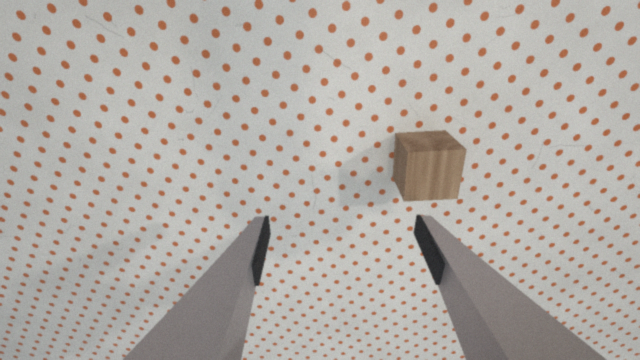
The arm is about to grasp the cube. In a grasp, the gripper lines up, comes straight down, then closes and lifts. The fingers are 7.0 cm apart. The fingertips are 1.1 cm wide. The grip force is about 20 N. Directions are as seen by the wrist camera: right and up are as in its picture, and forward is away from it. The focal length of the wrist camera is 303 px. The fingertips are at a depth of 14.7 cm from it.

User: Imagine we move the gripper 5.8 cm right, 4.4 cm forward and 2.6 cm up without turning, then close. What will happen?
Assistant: It's held firmly, and lifts cleanly.

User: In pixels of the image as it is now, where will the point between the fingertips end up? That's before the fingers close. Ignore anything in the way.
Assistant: (428, 172)

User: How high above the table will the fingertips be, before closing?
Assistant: 2.7 cm

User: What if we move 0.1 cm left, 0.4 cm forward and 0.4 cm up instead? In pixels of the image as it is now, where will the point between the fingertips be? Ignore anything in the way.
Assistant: (340, 215)

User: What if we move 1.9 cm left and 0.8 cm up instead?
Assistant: (302, 207)
